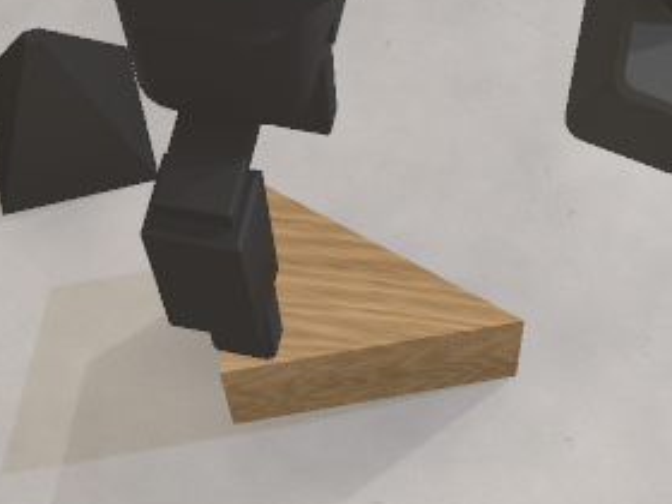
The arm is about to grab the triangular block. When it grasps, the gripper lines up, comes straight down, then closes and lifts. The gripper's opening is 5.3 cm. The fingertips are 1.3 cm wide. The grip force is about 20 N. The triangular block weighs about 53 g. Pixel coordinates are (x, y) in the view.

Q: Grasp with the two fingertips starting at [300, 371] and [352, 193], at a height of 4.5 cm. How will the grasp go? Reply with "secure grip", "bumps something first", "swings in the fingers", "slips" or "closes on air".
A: closes on air
